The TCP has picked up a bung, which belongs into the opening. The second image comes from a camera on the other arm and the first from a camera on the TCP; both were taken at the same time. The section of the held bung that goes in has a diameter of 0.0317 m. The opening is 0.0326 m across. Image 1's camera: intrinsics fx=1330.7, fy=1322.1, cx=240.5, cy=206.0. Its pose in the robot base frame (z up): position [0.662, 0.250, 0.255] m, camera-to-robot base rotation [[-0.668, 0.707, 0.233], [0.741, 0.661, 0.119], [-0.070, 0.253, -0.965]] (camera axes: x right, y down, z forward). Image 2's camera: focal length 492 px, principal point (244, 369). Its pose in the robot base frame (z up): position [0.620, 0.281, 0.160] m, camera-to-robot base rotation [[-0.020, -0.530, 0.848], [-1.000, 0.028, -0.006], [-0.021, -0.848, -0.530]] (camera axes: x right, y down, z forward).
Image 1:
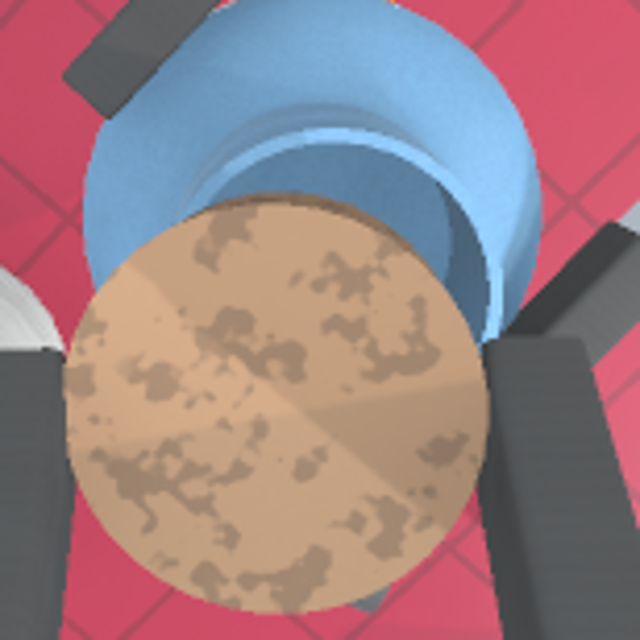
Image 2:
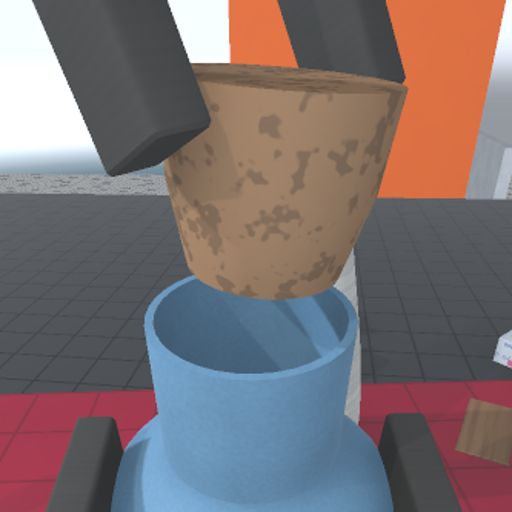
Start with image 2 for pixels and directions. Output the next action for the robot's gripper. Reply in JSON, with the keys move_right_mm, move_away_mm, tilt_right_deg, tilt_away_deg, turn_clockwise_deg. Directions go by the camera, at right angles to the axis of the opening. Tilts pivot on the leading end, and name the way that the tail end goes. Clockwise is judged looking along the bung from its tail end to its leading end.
{"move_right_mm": -2.1, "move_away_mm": -4.3, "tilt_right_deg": -4, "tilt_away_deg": -3, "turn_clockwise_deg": 0}

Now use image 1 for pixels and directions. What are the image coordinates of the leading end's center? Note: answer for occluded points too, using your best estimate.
(290, 330)

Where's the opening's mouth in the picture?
(332, 297)

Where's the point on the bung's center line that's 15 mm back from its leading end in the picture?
(281, 371)

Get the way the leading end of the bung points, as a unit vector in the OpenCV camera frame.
[0.09, -0.15, 0.98]

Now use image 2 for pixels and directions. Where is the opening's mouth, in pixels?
(250, 313)

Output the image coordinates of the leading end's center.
(263, 264)

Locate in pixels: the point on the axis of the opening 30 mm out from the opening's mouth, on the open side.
(250, 116)

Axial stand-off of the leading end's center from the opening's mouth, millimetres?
7 mm

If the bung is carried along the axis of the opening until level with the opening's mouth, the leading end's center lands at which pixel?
(263, 300)

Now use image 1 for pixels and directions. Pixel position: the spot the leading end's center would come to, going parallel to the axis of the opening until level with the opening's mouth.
(288, 312)
